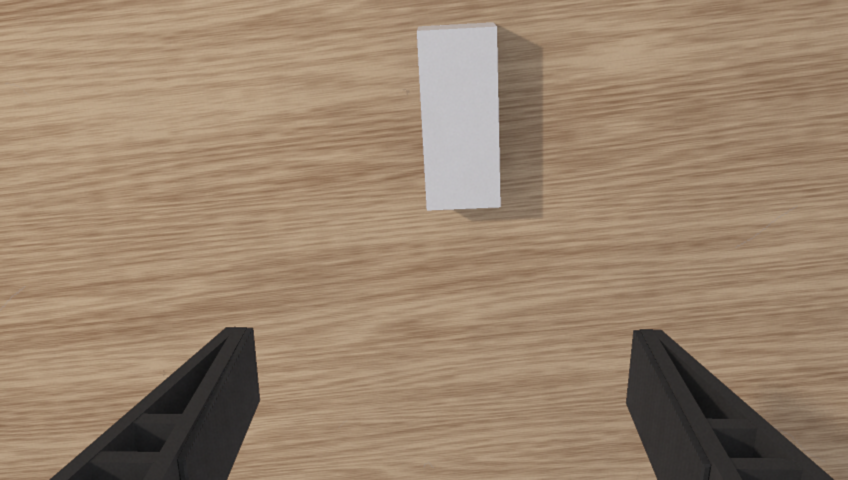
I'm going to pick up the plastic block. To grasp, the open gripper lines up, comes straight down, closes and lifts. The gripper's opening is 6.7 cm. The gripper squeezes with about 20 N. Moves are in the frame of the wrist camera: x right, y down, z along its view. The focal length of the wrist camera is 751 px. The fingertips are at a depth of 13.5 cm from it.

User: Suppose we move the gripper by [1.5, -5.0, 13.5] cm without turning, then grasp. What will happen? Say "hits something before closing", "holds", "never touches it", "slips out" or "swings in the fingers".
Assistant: holds
